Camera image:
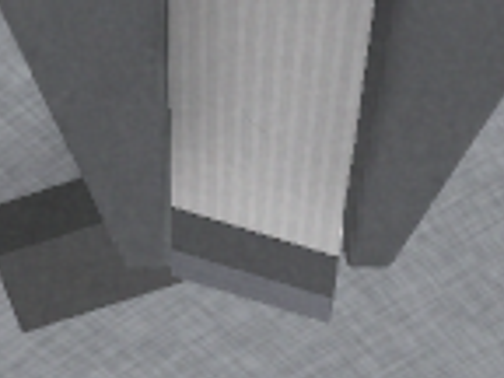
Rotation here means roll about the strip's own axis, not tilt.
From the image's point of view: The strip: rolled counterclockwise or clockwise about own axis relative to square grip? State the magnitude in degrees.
clockwise, 18.9°

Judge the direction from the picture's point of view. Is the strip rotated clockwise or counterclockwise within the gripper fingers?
clockwise

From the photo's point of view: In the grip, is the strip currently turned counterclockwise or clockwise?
clockwise

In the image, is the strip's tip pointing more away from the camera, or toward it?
away
